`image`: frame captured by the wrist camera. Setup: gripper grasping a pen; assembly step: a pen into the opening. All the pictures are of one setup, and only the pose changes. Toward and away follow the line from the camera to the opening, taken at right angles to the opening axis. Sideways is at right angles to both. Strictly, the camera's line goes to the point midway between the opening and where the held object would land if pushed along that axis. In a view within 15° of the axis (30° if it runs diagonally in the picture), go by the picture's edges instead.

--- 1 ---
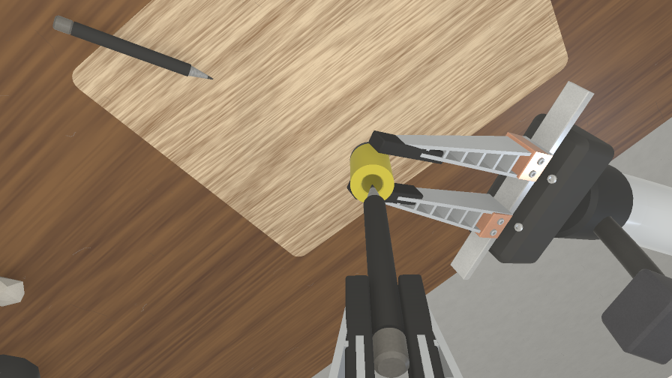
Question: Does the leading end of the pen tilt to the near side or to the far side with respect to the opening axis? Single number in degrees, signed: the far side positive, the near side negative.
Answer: 0

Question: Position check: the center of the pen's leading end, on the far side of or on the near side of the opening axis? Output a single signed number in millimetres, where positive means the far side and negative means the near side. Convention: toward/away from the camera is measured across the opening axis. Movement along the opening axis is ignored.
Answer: 0.0
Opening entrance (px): (372, 184)
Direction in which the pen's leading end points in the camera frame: [0.01, -0.45, 0.89]
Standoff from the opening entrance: 0.9 mm

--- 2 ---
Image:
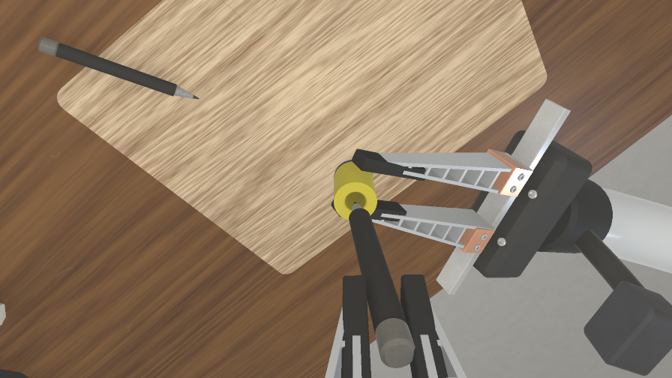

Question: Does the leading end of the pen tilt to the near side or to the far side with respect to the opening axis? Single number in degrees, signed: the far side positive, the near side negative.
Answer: +4

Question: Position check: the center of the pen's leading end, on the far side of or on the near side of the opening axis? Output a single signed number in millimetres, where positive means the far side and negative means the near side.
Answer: -0.2
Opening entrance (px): (355, 202)
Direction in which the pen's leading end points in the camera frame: [-0.08, -0.34, 0.94]
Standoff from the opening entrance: 0.7 mm

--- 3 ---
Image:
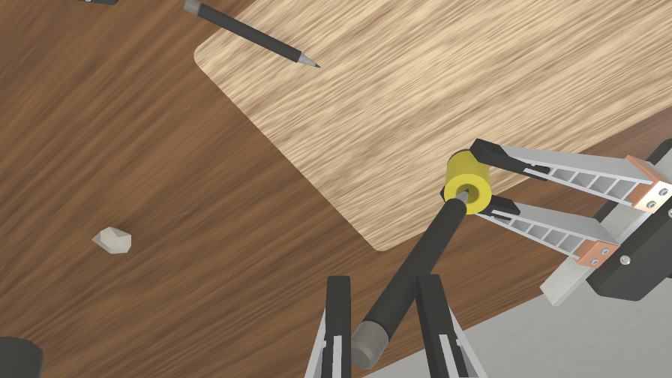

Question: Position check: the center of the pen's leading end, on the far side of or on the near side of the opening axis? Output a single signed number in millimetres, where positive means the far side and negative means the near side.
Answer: -2.4
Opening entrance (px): (467, 194)
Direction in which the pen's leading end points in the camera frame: [0.48, -0.42, 0.77]
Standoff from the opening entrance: 0.3 mm

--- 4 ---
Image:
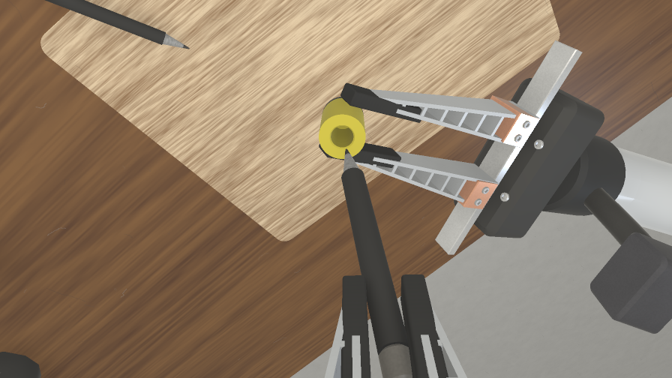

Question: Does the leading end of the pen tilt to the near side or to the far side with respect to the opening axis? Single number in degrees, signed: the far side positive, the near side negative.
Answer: -15

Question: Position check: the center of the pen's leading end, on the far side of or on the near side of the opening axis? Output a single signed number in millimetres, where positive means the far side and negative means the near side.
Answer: +4.9
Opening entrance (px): (342, 137)
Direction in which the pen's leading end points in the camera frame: [-0.13, -0.66, 0.74]
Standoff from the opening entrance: 0.9 mm

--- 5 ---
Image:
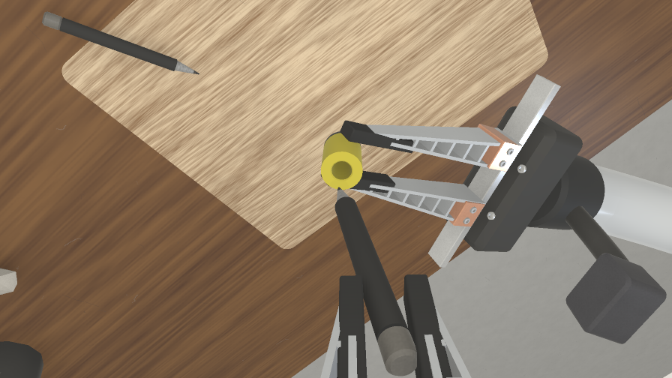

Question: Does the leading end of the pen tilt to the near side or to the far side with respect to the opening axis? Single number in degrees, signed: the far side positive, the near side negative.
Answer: +1

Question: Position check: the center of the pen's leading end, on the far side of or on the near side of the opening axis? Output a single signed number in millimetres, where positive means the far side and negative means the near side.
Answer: +1.6
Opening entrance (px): (341, 171)
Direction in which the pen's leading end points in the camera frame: [-0.16, -0.43, 0.89]
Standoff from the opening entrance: 13.6 mm

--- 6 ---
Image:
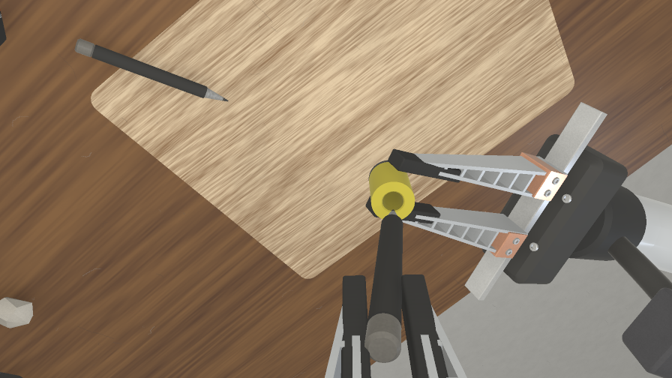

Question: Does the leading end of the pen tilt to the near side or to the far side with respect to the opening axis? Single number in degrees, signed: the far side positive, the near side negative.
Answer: +8

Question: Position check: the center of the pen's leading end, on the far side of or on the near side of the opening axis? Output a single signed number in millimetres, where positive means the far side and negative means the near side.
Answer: +3.8
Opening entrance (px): (393, 201)
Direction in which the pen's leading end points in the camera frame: [0.13, -0.29, 0.95]
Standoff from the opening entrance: 0.2 mm

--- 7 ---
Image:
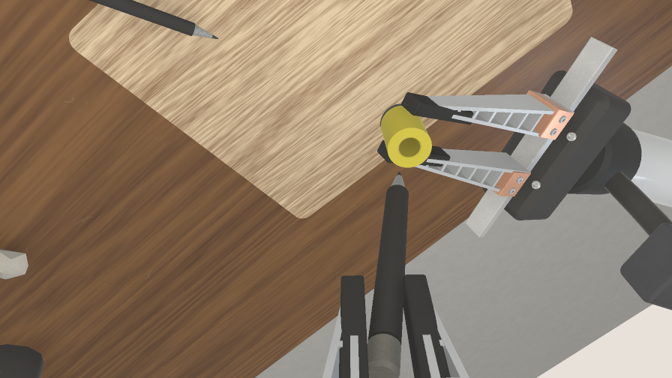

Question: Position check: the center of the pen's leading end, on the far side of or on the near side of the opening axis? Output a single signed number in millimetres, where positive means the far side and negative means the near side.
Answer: +5.2
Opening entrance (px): (409, 148)
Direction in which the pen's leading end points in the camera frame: [0.15, -0.53, 0.84]
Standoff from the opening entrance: 7.2 mm

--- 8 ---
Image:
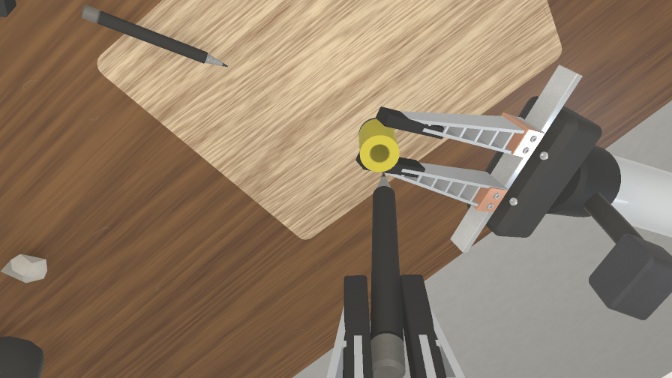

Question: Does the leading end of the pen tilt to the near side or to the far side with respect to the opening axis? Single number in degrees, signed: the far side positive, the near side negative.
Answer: -4

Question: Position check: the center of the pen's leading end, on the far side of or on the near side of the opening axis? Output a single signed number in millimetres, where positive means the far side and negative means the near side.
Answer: -2.0
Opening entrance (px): (379, 154)
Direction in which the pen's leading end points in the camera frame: [0.07, -0.52, 0.85]
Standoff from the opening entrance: 26.9 mm
